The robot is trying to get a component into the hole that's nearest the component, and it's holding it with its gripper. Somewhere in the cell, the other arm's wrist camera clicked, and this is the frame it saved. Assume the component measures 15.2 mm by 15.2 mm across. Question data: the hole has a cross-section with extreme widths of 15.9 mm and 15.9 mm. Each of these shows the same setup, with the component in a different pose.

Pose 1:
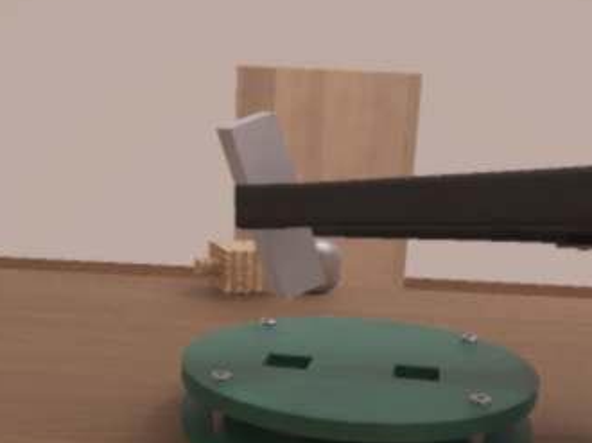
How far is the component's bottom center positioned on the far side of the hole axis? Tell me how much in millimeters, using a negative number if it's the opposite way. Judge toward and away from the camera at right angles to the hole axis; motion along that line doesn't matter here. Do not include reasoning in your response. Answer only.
-7.3
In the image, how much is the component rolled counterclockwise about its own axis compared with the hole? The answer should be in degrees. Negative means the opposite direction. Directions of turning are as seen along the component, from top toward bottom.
32
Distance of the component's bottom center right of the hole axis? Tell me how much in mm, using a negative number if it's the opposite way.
2.7
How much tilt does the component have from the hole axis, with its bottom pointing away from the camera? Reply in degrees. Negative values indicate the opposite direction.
7
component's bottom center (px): (298, 287)
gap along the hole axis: 28.1 mm

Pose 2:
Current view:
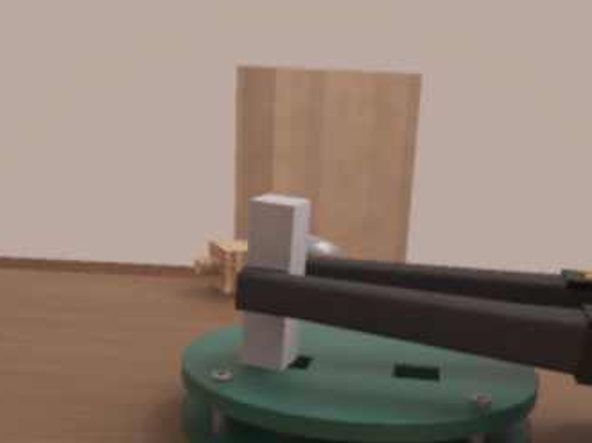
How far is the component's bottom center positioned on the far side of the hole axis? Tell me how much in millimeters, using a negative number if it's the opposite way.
-3.5
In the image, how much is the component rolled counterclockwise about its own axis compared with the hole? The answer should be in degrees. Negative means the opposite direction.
-11
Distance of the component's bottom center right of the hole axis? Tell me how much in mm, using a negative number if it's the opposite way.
-6.5
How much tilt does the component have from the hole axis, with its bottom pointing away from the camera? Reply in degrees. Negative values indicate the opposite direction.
4
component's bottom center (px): (268, 360)
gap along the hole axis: 1.0 mm

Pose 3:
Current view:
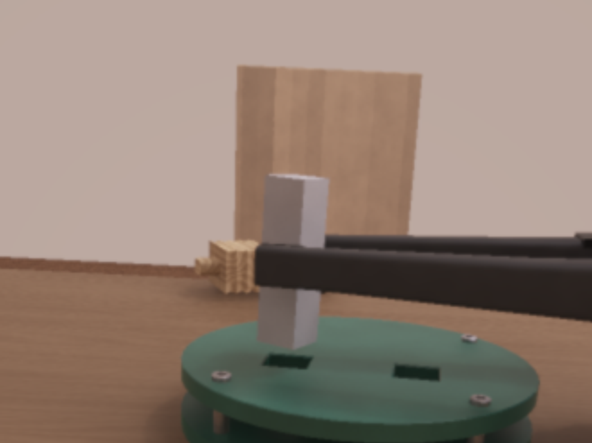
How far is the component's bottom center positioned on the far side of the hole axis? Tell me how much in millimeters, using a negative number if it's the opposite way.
-2.7
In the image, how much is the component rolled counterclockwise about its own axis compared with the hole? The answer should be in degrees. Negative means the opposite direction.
-24
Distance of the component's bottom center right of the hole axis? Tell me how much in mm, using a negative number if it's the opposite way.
-0.4
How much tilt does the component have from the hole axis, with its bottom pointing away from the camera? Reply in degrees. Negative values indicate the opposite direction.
0
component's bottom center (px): (286, 341)
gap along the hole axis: 8.0 mm

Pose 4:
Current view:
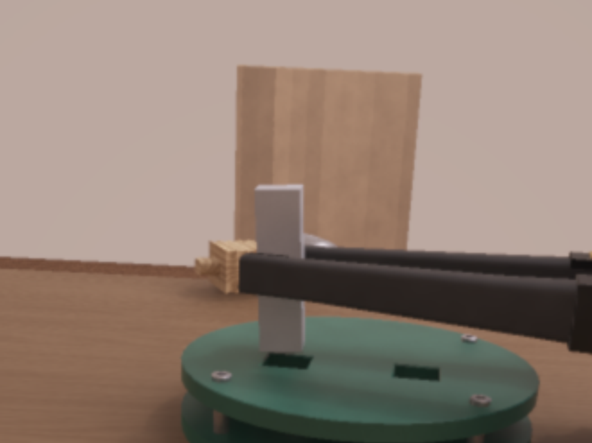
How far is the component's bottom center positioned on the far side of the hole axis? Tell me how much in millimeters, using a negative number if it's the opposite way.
6.2
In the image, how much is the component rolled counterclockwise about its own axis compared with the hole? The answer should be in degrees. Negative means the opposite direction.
5
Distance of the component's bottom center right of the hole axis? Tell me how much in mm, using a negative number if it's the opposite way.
-1.8
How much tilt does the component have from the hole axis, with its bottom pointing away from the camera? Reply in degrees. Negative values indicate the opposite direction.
0
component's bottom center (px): (282, 345)
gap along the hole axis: 3.9 mm
